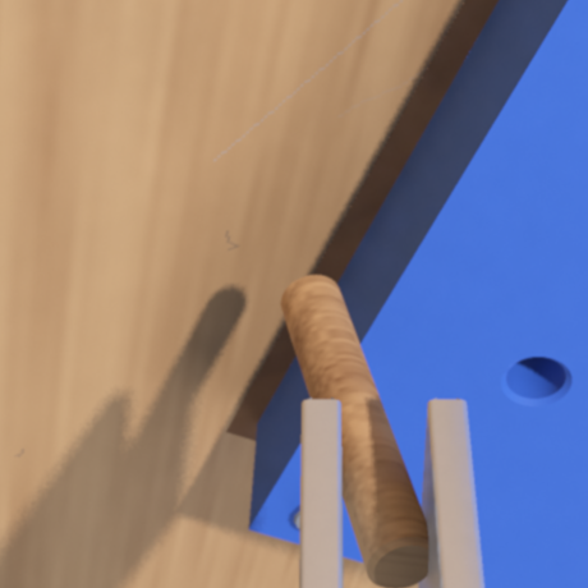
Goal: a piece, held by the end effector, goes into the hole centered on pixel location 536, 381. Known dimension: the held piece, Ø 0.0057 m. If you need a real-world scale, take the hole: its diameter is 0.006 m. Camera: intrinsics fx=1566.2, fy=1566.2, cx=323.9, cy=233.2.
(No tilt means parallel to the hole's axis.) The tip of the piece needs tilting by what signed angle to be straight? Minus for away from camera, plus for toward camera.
+3°
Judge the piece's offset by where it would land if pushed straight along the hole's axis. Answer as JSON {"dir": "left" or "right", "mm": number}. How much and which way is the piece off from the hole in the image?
{"dir": "left", "mm": 21.6}
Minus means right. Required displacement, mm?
-21.6 mm
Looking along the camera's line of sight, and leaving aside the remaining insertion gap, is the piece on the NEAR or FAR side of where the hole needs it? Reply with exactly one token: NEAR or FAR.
NEAR
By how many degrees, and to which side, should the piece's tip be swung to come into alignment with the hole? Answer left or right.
15 degrees, right
